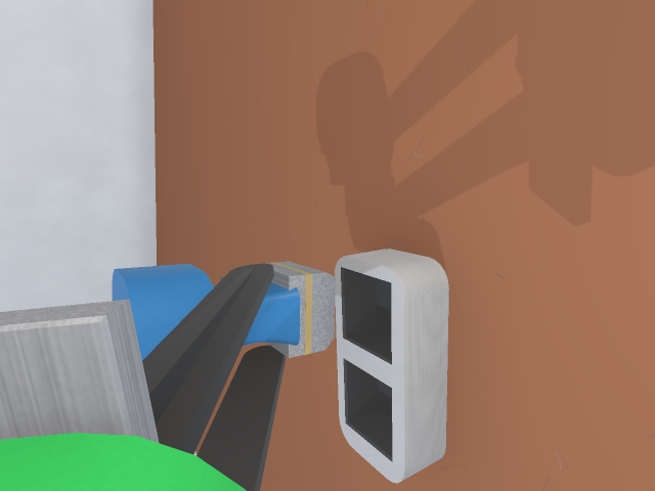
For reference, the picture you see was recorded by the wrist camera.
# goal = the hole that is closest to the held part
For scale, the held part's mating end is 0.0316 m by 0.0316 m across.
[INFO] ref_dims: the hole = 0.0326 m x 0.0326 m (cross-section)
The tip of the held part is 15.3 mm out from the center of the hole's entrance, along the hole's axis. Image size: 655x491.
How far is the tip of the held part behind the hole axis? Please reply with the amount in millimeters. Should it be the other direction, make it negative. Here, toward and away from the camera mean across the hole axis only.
9.8
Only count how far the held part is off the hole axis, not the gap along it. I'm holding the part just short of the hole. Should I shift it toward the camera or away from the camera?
I should shift it toward the camera.
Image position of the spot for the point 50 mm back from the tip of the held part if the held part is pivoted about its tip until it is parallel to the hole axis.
x=205, y=328
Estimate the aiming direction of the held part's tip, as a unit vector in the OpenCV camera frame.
[0.84, -0.05, 0.54]
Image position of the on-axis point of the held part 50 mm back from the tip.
x=204, y=317
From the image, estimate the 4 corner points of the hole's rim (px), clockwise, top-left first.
x=341, y=269, x=389, y=284, x=390, y=361, x=343, y=336
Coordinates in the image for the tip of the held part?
x=318, y=301
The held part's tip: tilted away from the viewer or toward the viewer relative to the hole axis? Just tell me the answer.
away
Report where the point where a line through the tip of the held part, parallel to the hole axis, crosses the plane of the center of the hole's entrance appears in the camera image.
x=347, y=294
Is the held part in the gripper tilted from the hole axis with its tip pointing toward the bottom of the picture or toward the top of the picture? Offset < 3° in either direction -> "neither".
down
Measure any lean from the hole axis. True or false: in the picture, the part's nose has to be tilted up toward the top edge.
True
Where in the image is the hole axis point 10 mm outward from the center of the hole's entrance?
x=345, y=318
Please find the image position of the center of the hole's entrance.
x=364, y=312
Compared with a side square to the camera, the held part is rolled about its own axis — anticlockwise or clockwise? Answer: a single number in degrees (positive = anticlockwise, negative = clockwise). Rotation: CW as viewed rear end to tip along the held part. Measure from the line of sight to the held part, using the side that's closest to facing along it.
-17
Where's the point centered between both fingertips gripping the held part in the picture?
x=261, y=309
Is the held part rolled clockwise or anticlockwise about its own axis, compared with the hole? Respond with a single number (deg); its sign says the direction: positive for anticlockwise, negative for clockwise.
2
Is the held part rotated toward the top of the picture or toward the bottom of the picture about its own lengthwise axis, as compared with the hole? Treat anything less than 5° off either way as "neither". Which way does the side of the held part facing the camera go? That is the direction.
neither
